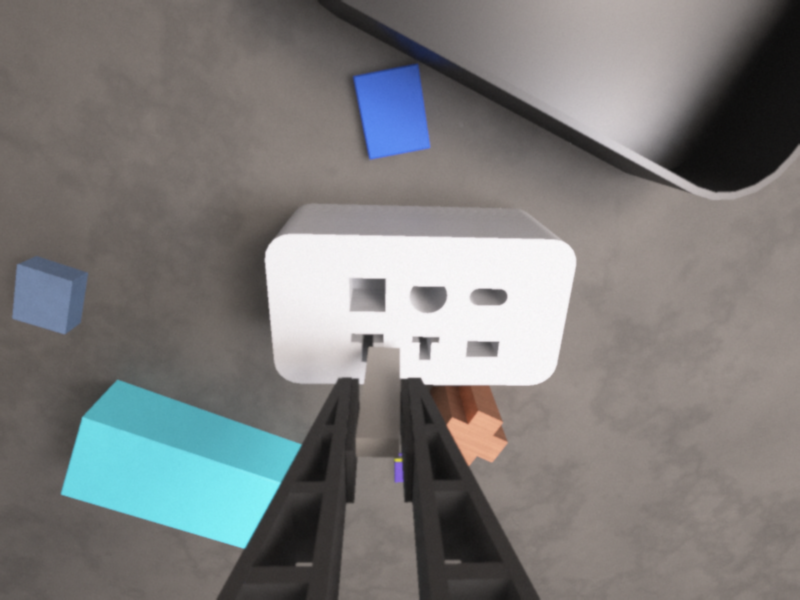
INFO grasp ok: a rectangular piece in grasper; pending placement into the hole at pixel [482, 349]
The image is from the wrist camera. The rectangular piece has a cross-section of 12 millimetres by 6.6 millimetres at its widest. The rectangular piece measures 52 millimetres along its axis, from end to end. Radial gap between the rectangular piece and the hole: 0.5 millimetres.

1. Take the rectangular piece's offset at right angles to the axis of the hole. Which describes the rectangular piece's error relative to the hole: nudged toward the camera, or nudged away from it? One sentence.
It's nudged toward the camera.
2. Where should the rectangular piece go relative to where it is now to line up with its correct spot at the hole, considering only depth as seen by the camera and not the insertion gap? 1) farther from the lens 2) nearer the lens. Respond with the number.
1
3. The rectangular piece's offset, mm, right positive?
-37.3 mm
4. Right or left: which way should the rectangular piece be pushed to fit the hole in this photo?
It should be pushed to the right.
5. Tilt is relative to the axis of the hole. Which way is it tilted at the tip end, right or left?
right
